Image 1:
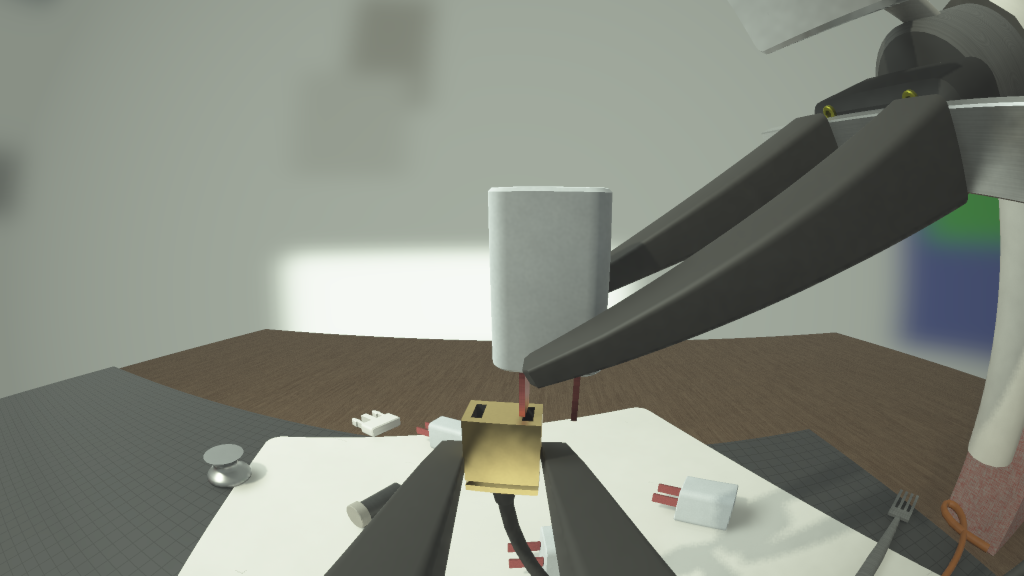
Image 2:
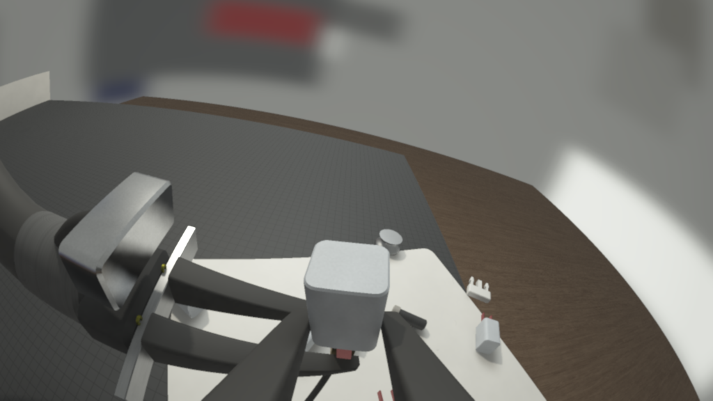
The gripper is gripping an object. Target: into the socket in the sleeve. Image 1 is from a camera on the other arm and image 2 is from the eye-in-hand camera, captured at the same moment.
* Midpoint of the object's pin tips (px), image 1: [549, 413]
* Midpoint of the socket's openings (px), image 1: [503, 412]
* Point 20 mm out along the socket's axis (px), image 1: [503, 338]
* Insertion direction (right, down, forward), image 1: [0.00, 0.99, 0.16]
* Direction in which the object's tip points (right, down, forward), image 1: [0.01, 0.96, 0.27]
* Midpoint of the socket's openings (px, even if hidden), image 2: [346, 326]
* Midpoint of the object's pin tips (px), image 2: [345, 345]
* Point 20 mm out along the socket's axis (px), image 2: [352, 302]
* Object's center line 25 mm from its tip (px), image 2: [346, 316]
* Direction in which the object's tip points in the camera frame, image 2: [-0.05, 0.86, 0.50]
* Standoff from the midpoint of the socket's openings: 0.5 mm
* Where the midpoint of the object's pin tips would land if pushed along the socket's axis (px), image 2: [345, 346]
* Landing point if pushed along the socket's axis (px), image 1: [549, 414]
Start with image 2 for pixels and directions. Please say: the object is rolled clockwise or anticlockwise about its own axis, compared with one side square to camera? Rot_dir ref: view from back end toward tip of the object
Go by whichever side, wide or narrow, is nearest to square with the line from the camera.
Clockwise
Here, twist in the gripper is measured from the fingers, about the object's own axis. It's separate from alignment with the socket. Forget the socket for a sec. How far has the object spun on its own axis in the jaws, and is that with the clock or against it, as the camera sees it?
5.0 degrees with the clock
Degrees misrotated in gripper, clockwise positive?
+5.0°
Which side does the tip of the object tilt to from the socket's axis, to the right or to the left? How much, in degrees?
6.4 degrees right
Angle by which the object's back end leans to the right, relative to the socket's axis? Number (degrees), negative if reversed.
-6.4
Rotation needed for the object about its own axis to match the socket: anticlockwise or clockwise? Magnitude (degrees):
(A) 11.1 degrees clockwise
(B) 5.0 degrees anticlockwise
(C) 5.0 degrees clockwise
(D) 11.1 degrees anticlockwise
B
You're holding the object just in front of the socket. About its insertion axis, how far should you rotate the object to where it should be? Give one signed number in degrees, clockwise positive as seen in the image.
-5.0°
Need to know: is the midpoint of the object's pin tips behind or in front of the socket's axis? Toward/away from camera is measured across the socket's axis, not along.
In front
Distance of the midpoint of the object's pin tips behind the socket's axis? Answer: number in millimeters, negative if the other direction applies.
-11.3
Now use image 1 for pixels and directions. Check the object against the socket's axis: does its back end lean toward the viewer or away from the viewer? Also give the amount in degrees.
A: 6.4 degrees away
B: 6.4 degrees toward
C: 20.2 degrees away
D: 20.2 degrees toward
B
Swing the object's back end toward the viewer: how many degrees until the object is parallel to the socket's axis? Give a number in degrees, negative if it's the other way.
-6.4
